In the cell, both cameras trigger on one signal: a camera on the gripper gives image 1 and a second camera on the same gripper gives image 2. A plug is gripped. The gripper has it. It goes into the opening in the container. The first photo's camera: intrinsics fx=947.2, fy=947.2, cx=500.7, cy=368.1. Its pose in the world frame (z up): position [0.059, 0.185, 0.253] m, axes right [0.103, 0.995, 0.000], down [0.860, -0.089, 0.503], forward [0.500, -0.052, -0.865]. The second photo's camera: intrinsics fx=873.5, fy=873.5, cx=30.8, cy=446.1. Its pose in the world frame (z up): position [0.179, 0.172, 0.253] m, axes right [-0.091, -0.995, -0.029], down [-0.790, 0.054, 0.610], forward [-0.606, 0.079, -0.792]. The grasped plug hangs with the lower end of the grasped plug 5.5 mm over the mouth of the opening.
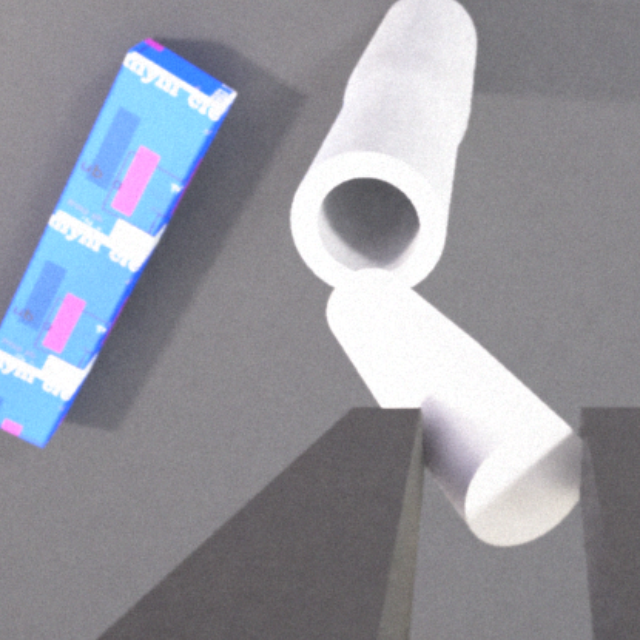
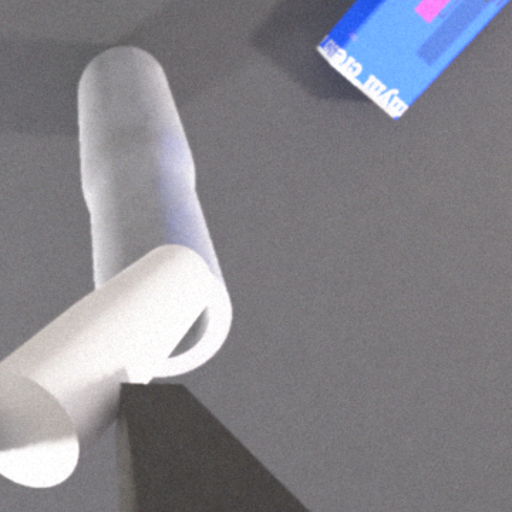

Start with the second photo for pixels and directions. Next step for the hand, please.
Tilt the plug's tail end 26.9° right and 10.0° farther from the camera, pivoting on its leading end. Shift the plug 0.0030 m left and 0.0094 m farther from the camera. Then slide it straight in.
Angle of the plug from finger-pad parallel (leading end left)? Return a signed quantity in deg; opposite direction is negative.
-28.5
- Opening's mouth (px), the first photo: [368, 226]
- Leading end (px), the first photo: [367, 306]
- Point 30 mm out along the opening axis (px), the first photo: [336, 325]
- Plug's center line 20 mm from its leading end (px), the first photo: [426, 372]
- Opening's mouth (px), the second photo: [163, 320]
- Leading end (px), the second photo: [175, 281]
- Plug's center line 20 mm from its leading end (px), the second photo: [118, 336]
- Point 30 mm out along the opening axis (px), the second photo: [184, 430]
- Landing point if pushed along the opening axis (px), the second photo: [172, 265]
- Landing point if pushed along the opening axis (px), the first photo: [371, 290]
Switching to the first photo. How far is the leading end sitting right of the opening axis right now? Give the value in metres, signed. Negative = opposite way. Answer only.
+0.0030
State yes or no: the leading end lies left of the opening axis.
No
